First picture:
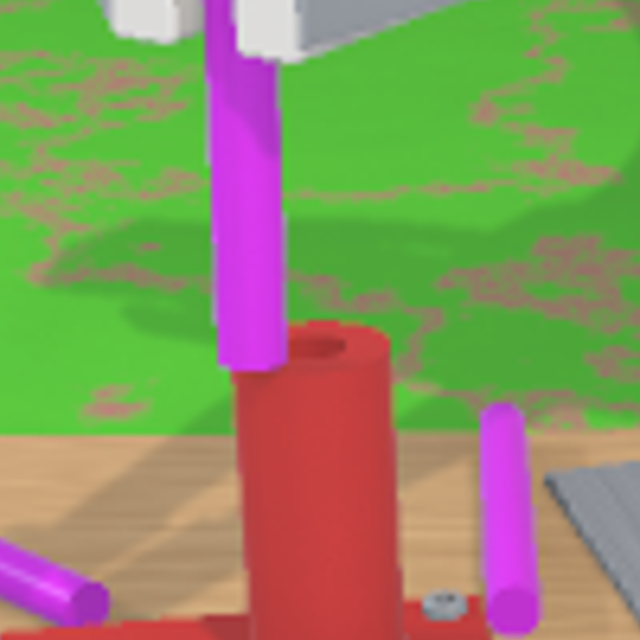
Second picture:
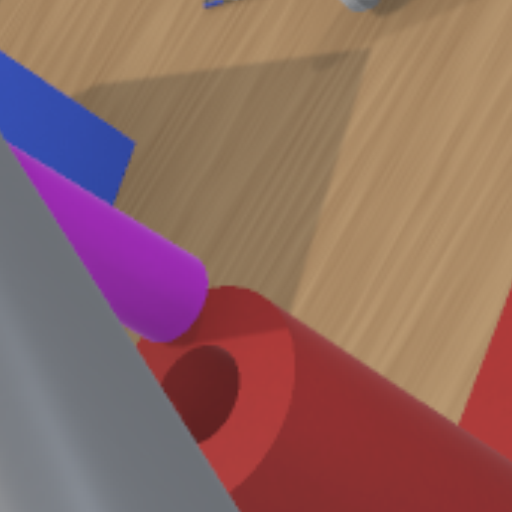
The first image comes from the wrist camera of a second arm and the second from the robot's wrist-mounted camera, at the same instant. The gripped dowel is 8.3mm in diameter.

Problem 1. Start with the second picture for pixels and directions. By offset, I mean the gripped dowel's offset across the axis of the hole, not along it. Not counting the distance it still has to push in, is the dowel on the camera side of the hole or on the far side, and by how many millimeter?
On the far side, 7 mm.
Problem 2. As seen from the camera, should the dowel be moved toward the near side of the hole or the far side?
near
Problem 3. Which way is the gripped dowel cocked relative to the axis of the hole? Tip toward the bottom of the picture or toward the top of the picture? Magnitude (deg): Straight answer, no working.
Up, 2°
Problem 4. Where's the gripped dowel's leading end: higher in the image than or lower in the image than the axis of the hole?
Higher
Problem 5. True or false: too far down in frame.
False
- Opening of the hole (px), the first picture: (310, 347)
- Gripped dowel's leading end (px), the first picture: (252, 359)
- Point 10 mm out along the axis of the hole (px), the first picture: (306, 270)
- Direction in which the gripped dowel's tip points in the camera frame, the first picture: [-0.03, 0.94, 0.34]
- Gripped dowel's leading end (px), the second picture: (171, 298)
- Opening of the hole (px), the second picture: (196, 394)
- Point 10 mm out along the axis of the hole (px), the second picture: (106, 338)
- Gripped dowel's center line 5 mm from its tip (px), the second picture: (128, 272)
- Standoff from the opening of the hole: 1 mm
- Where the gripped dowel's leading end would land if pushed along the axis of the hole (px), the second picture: (181, 304)
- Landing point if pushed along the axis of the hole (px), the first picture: (253, 368)
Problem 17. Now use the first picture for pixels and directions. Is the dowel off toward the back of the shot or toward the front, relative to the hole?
Toward the front
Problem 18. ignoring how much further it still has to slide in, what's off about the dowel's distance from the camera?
it's too close
